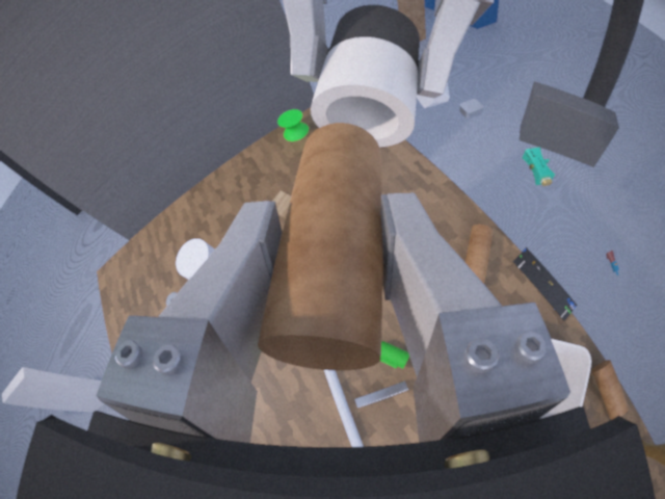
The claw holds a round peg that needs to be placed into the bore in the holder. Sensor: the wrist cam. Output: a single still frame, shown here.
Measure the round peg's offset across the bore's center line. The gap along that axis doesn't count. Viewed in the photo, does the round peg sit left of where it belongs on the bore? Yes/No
Yes

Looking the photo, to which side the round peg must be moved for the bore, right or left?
Right

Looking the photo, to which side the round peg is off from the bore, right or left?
Left

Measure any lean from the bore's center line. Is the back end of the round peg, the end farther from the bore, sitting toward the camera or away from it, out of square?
Toward the camera

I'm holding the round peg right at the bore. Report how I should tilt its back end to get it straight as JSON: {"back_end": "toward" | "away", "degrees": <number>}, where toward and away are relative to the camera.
{"back_end": "away", "degrees": 24}

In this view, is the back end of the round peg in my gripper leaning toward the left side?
No

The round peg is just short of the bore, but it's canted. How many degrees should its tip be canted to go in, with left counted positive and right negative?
-4°

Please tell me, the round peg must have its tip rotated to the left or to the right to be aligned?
To the right.
